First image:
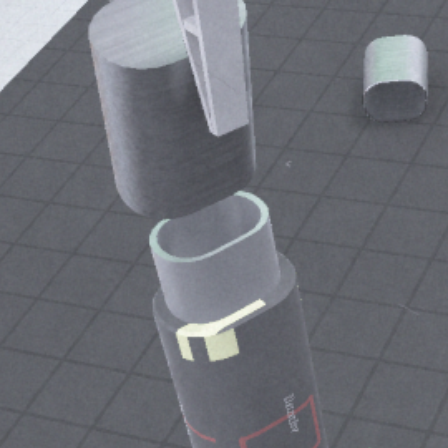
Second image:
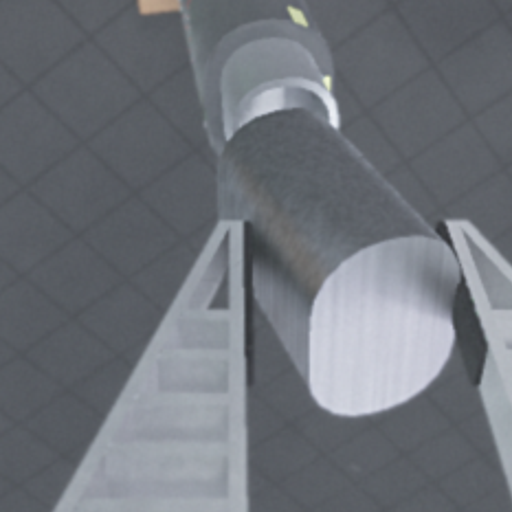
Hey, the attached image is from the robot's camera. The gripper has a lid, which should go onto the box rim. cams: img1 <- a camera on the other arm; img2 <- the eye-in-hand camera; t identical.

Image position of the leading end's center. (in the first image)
(186, 174)
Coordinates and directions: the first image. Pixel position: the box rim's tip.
(208, 225)
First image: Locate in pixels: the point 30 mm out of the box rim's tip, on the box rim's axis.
(173, 79)
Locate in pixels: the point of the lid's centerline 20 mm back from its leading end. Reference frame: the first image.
(175, 84)
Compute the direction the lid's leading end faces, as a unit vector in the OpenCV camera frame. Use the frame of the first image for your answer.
[0.01, 0.58, 0.82]
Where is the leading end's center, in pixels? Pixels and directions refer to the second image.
(278, 188)
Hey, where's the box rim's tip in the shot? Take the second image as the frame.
(285, 146)
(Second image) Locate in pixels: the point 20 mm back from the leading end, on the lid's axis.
(338, 267)
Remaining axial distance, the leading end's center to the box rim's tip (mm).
10.1 mm
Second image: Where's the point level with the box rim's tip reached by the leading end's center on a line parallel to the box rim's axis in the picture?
(267, 152)
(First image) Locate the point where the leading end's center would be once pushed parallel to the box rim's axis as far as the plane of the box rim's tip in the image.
(198, 220)
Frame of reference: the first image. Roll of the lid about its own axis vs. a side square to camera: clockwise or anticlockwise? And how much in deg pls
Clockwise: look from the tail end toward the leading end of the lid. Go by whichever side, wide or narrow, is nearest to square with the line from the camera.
25 degrees anticlockwise
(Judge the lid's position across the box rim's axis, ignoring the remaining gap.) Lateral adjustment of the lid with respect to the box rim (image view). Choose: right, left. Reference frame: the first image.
Right
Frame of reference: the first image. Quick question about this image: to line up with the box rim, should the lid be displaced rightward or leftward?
It should be displaced rightward.
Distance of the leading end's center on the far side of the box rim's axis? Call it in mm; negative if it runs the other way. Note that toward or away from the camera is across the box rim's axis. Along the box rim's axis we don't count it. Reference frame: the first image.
2.3
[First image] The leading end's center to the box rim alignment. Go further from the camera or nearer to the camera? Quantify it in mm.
2.3 mm nearer
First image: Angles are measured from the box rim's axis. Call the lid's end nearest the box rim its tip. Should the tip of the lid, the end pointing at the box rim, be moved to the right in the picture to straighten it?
Yes
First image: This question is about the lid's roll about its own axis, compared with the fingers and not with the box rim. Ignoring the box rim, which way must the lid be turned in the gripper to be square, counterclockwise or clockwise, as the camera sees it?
It must be turned clockwise in the gripper.
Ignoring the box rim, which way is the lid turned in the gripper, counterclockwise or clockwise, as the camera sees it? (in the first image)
It's turned counterclockwise in the gripper.
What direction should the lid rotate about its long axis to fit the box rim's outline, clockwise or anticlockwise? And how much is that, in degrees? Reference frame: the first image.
2 degrees anticlockwise
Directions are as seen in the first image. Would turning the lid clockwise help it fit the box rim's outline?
No.
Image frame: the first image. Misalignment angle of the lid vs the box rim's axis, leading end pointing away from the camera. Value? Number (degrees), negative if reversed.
11
